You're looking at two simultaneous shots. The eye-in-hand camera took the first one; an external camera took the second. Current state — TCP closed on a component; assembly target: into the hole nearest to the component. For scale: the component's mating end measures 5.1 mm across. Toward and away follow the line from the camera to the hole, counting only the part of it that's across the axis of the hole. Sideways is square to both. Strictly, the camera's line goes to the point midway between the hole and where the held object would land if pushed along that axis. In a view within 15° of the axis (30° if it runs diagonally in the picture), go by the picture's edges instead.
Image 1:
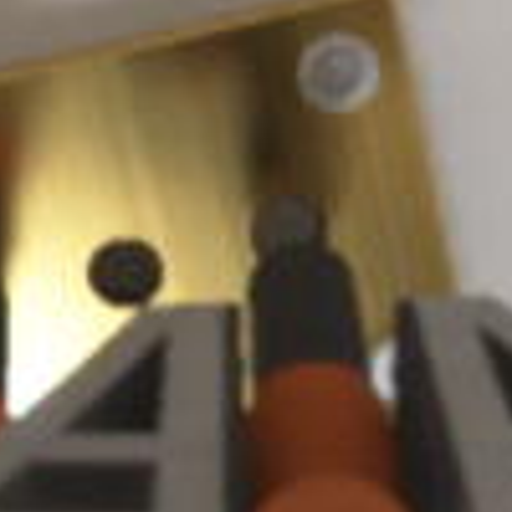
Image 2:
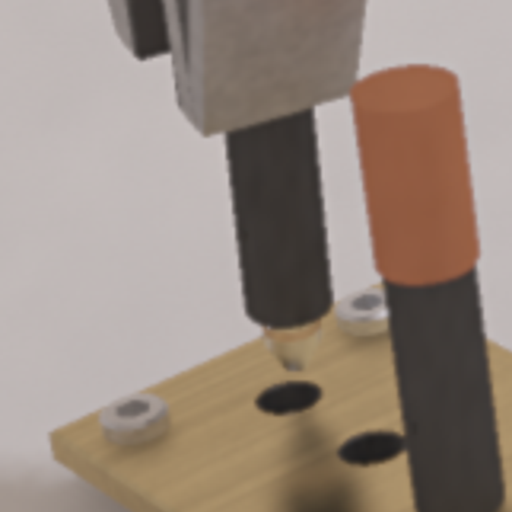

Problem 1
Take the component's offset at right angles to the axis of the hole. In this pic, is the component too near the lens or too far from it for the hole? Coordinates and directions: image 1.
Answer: Too far

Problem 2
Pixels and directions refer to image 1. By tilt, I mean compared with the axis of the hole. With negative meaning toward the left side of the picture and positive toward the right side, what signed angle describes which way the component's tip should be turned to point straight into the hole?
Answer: -5°

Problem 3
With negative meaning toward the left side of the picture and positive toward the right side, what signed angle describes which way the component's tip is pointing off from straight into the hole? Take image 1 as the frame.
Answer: +5°

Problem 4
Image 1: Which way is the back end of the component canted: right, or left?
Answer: It's canted left.
